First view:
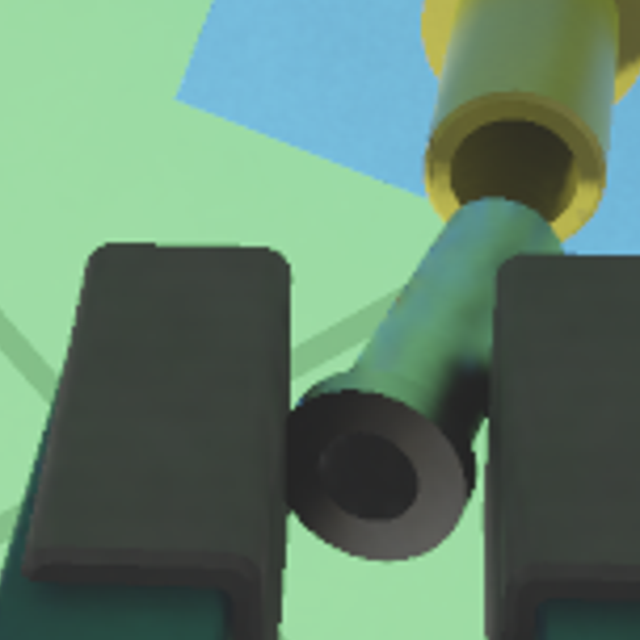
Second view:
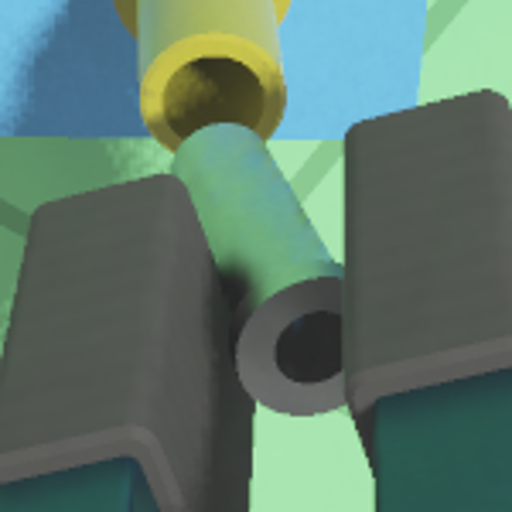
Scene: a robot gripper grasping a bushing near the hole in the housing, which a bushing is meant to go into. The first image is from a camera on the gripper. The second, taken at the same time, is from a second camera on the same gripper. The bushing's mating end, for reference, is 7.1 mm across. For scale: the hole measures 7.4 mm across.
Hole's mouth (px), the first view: x=513, y=176
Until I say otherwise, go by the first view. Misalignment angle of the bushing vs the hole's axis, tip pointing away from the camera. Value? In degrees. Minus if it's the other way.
0.3
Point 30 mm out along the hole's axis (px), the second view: x=234, y=336
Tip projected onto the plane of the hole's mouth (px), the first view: x=513, y=174
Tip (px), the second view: x=220, y=170
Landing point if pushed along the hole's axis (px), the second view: x=214, y=103
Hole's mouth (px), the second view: x=213, y=102
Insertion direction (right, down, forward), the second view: [-0.03, -0.55, 0.84]
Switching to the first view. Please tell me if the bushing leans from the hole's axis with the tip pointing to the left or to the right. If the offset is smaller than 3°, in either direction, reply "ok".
Right
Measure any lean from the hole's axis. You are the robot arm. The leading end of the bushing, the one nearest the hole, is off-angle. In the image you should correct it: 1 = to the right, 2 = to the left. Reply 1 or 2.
2
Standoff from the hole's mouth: 9.7 mm
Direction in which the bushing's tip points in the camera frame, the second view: [-0.22, -0.50, 0.84]
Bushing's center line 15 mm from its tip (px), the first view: x=420, y=391
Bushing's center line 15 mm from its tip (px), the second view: x=277, y=278
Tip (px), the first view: x=501, y=257
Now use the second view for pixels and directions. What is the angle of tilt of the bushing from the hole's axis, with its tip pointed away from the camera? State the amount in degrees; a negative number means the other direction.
1.5
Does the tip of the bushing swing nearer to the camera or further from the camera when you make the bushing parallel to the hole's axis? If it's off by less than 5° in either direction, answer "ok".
ok
